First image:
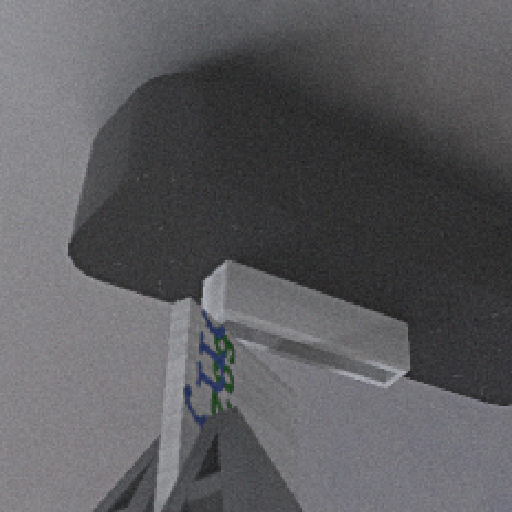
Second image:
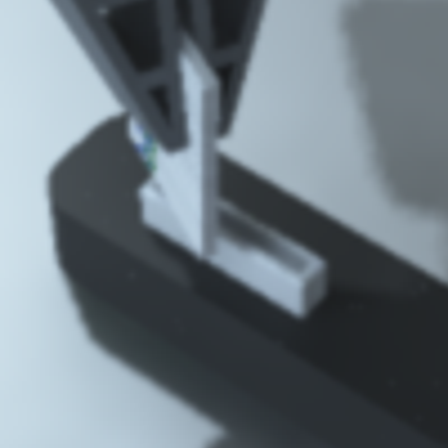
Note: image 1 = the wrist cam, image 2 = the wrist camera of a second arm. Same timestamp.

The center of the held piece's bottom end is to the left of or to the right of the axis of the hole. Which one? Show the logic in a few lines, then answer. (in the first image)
Leading end at [239, 350], hole at [310, 353]
Gap along the axis ≈ 1.2 mm
Pushed straight in, it lands at [239, 340]
Its miss has a component of 71.5 px to the left
Scale that way ≈ 8.83 px/mm
Offset = 71.5 / 8.83 = 8.1 mm
Answer: Left
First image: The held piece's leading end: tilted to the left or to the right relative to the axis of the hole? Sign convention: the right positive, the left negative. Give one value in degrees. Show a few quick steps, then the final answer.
Leading end at [239, 350]
10 mm back along its center line: [236, 435]
If it were straight, that would be at [233, 436]
The difference has a component of 3.7 px to the right
At about 9.85 px/mm, that's 3.7 / 9.85 = 0.4 mm
Its back end leans asin(0.4 / 10) = 2° that way, so its leading end points to the left
Answer: -2
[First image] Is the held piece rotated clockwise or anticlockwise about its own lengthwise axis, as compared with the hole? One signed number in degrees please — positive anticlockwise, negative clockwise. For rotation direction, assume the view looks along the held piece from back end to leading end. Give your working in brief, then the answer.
Across its leading end, its midline runs from [230, 353] to [247, 346]
Matched to the hole, that would run from [233, 354] to [244, 345]
So it's rolled about 27° clockwise
Answer: -27
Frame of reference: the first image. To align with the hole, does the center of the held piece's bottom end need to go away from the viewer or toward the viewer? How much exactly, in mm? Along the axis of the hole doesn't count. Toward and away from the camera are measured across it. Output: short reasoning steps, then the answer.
The first image: leading end at [239, 350], hole at [310, 353]
The second image: leading end at [172, 194], hole at [231, 223]
Let g be the gap along the axis, d the offset away from the first image's camera, and s the offset to the right in the first image
s ≈ -8.1 mm
In the first image it looks -0.9 mm out along the axis: 0.86 g + 0.51 d + 0.02 s = -0.9
In the second image it looks 4.1 mm out along the axis: 0.65 g - 0.76 d - 0.09 s = 4.1
Solving: g = 1.2 mm, d = -3.4 mm
Answer: Away, 3.4 mm
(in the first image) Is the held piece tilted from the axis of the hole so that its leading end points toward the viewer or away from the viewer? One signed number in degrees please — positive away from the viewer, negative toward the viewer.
+1
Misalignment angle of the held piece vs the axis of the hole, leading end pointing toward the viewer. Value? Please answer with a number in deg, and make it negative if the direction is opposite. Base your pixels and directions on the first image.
-1
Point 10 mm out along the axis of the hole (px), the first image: [310, 436]
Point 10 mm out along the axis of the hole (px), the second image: [229, 172]
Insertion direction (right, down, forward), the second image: [0.08, 0.71, 0.70]
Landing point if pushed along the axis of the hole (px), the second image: [172, 200]
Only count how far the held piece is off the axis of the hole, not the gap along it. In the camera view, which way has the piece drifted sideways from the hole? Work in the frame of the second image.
To the left
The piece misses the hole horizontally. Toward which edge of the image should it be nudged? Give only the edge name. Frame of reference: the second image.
right
